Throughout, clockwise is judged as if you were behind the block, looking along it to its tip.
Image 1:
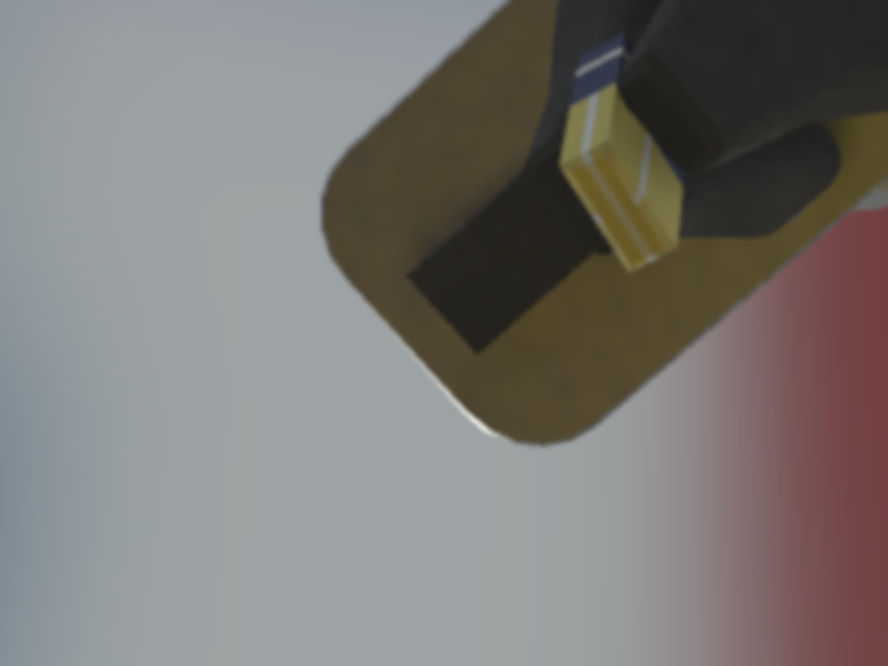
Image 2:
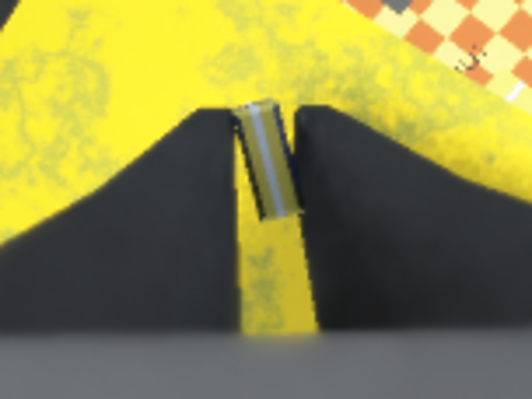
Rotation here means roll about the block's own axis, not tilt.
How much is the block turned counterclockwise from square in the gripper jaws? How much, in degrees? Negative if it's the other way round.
14
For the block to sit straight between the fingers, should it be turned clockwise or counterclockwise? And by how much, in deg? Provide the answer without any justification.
Clockwise, 14°
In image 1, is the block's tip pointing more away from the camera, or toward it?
Toward
